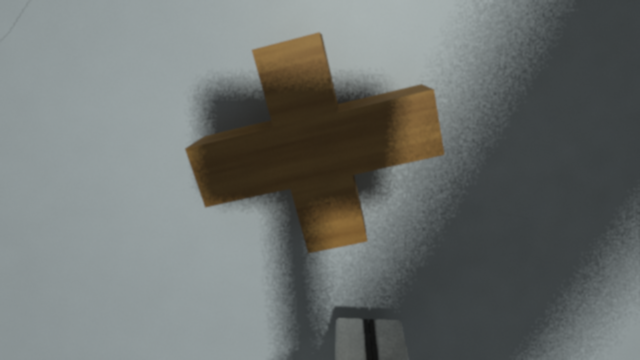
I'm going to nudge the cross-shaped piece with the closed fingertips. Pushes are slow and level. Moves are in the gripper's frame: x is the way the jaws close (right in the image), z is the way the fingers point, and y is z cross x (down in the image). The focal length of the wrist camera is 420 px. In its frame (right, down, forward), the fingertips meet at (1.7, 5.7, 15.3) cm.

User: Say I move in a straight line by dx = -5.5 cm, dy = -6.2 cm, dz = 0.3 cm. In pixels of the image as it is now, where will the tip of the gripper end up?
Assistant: (206, 169)

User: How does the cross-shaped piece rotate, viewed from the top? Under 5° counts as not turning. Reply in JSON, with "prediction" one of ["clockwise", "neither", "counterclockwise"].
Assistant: {"prediction": "clockwise"}

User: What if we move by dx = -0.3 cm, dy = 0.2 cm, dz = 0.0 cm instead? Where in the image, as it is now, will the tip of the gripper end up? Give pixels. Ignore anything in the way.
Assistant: (360, 342)

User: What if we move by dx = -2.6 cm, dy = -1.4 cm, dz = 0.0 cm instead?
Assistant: (296, 303)

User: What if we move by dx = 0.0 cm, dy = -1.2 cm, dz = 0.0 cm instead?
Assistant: (369, 309)
